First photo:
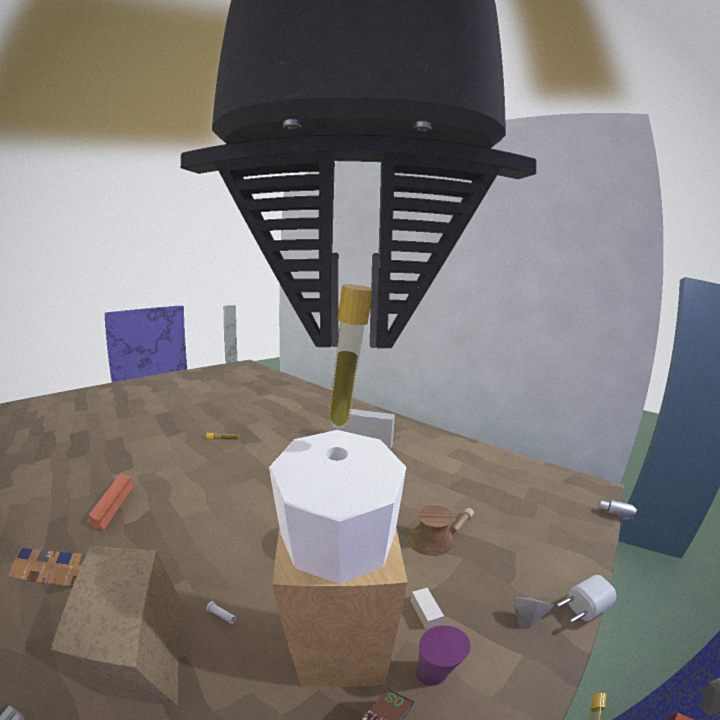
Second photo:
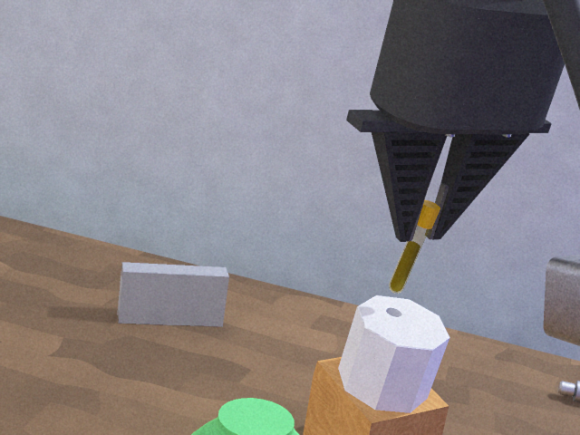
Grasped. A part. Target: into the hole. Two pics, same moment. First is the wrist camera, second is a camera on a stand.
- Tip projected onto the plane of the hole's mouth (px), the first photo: (337, 445)
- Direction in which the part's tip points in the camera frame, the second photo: [-0.31, 0.87, 0.39]
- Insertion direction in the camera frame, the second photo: [-0.22, 0.87, 0.43]
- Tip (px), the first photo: (338, 425)
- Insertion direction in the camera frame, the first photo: [-0.05, 0.93, 0.38]
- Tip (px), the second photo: (393, 291)
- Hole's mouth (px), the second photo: (393, 312)
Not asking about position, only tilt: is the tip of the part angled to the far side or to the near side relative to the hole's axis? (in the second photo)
Near side
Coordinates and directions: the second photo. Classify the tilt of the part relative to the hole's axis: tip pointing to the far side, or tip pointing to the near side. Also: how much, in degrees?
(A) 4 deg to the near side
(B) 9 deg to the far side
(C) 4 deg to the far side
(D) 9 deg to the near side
A
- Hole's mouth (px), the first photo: (336, 453)
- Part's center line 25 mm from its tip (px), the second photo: (411, 251)
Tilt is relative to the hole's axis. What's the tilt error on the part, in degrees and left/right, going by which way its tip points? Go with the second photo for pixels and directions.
5° left
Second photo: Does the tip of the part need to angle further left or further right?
Further right
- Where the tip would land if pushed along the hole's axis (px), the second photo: (389, 306)
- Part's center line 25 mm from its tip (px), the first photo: (346, 366)
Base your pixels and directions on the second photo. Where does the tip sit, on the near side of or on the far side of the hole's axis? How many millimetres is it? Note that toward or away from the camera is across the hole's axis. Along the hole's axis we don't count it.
4.0 mm to the far side
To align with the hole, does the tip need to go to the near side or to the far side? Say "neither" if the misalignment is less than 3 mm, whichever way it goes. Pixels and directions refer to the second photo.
Near side
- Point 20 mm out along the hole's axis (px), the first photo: (337, 409)
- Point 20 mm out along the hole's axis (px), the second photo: (404, 280)
